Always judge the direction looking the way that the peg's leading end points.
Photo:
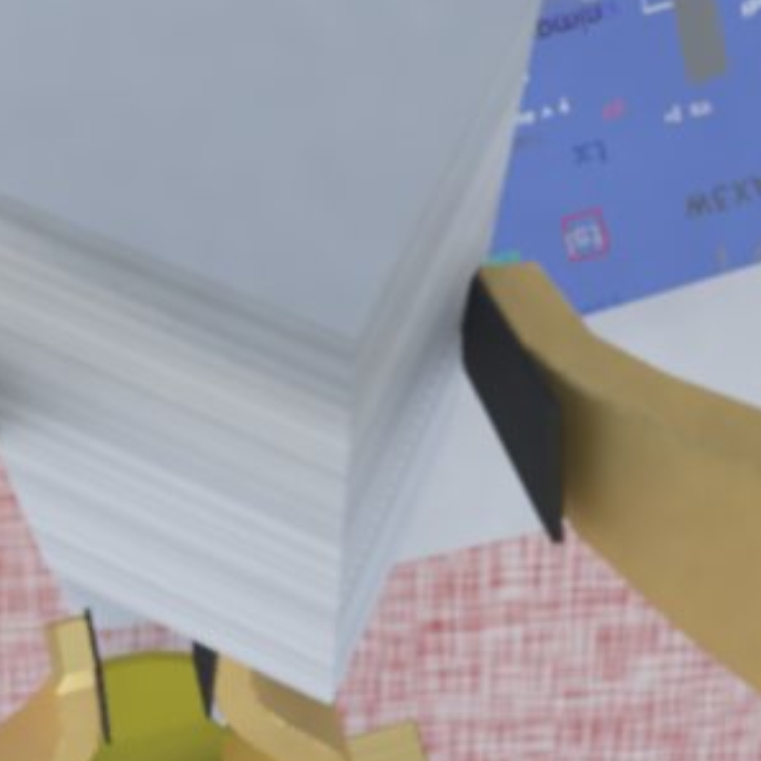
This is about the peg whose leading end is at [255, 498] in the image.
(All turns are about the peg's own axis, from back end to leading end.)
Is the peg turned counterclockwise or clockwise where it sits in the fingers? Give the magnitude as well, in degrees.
30 deg clockwise
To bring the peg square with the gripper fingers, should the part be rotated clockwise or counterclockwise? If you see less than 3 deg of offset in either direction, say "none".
Counterclockwise
